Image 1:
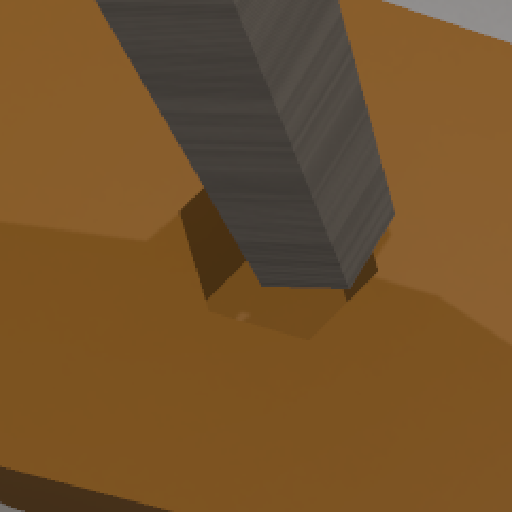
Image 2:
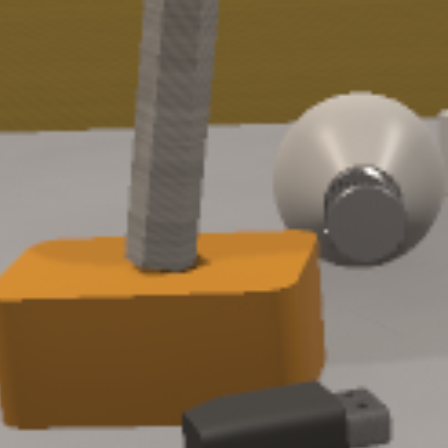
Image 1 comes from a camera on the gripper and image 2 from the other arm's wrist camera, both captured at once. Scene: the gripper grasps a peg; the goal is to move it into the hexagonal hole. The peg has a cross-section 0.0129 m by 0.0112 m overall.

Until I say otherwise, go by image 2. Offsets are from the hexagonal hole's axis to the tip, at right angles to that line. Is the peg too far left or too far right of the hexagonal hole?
left
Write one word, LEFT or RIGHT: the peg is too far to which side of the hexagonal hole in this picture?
LEFT
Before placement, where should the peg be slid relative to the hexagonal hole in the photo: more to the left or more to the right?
It should be slid more to the right.
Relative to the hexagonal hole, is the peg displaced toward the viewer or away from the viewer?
Toward the viewer
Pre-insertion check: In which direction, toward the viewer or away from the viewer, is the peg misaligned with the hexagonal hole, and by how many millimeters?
Toward the viewer, 1.9 mm
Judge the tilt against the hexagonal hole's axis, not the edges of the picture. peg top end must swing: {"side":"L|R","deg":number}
{"side":"L","deg":10}
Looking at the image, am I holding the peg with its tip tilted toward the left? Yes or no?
Yes
